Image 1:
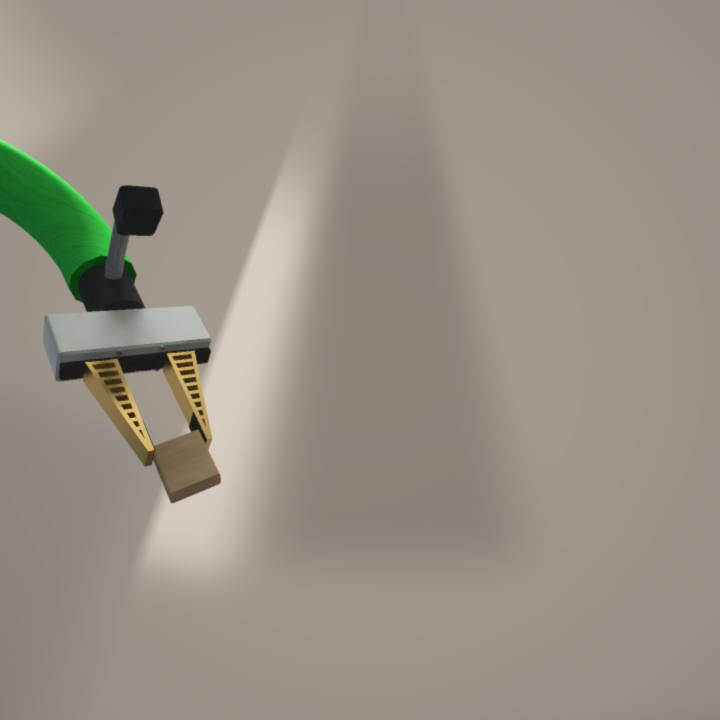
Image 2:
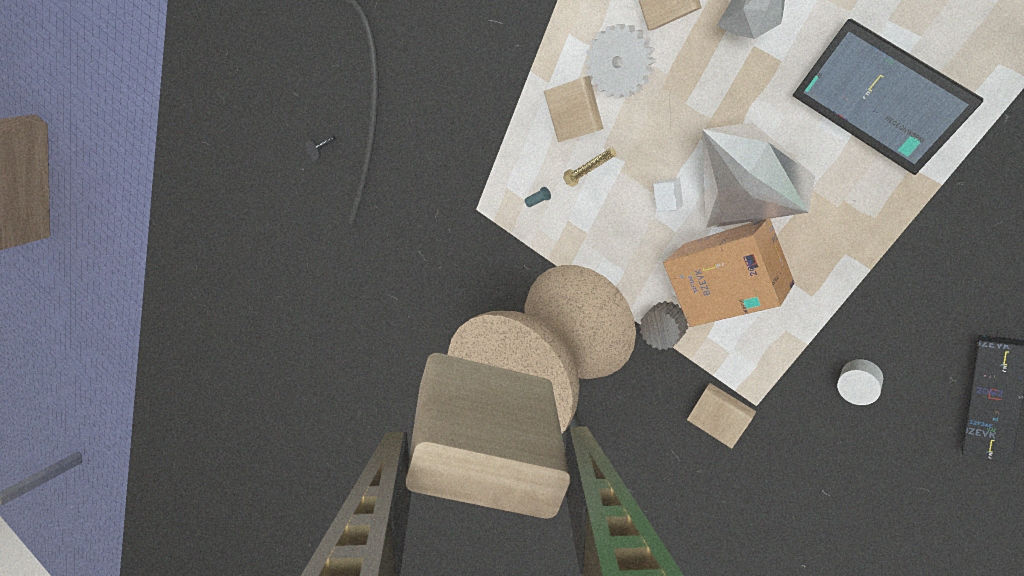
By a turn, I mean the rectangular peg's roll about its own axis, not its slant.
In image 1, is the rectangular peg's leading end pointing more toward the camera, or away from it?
Toward
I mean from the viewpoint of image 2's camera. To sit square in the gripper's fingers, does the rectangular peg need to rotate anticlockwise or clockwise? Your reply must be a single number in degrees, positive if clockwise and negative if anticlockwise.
-17
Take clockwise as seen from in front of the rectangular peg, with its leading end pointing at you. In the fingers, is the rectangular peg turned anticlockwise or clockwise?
Anticlockwise
